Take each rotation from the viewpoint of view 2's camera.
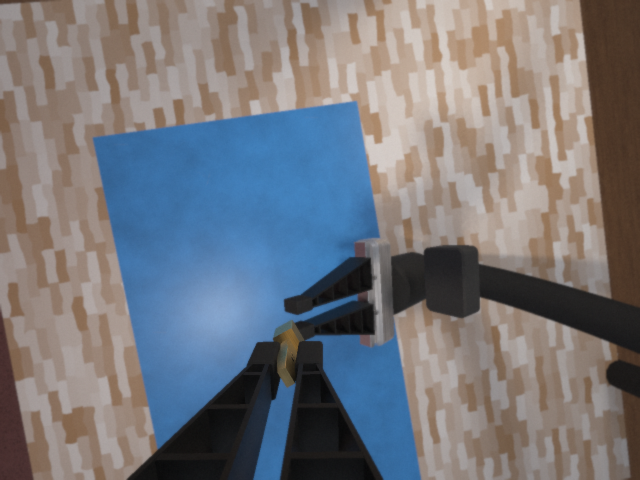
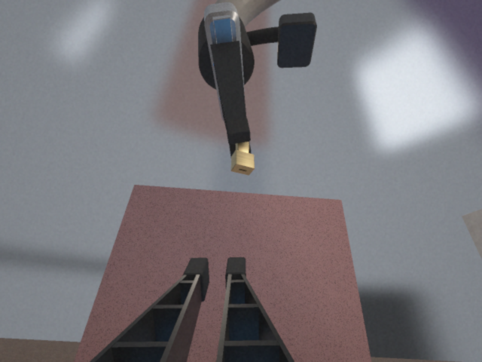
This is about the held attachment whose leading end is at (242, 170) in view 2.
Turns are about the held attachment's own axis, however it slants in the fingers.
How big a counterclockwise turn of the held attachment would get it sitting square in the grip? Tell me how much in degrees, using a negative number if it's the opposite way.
27.5
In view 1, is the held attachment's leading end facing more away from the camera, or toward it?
away
